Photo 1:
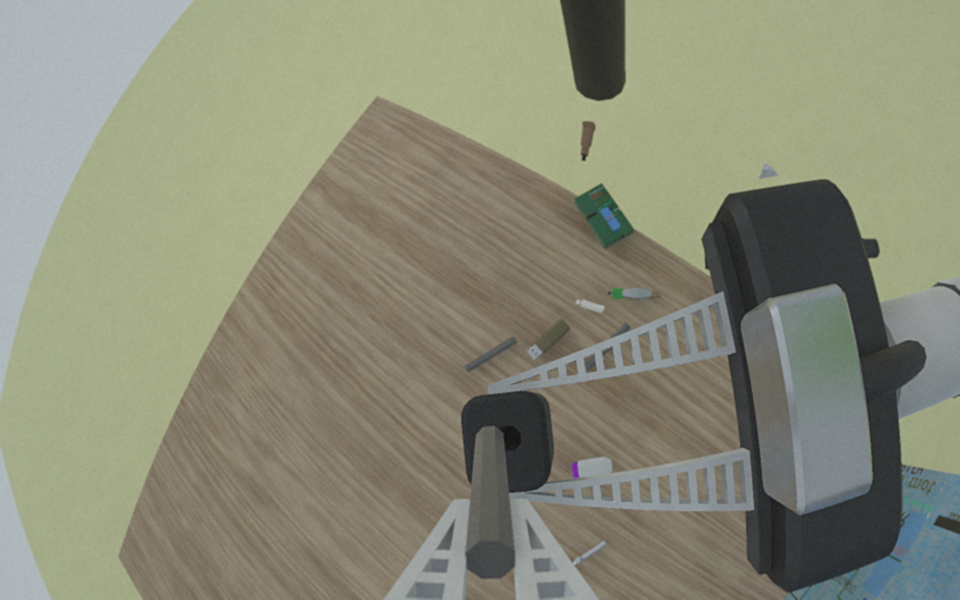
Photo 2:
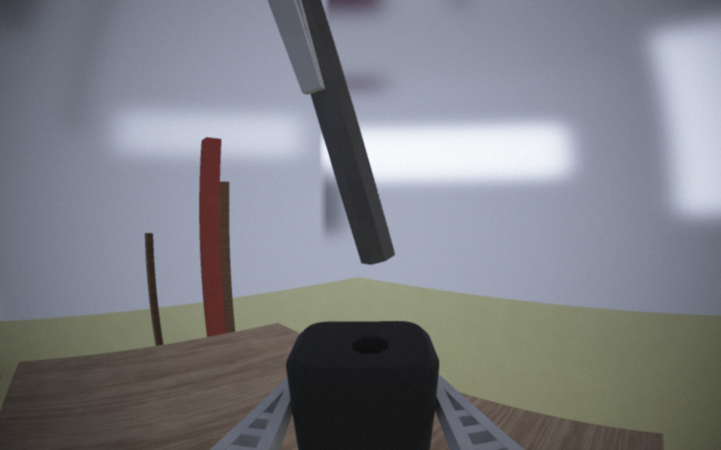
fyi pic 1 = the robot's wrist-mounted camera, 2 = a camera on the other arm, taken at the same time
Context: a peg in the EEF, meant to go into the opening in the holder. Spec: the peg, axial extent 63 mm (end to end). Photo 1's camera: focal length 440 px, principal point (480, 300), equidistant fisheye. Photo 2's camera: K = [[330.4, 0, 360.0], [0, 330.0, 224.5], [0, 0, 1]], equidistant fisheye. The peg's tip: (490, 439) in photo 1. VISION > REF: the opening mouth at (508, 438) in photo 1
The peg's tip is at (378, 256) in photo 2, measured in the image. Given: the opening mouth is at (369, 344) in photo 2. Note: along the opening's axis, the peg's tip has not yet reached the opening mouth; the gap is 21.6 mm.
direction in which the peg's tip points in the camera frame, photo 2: [0.28, 0.93, 0.24]
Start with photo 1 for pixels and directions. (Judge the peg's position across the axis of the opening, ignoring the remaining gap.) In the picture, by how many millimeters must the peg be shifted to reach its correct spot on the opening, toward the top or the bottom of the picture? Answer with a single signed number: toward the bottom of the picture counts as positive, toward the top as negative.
+1.9 mm
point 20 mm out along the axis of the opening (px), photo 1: (500, 444)
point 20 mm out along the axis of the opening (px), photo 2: (369, 266)
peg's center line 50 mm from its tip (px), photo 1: (490, 522)
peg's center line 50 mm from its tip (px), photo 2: (316, 48)
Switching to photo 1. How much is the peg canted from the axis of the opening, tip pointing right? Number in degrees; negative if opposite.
-9
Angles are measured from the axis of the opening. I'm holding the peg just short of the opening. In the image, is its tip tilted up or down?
Up
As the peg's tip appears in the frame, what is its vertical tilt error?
Tip tilted up
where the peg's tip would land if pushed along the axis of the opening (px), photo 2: (378, 339)
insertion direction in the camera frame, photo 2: [0.02, 0.99, 0.12]
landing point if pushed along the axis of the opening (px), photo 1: (500, 433)
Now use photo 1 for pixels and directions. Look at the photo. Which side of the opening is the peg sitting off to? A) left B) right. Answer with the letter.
A
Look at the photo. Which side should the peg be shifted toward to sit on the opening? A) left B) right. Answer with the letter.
B
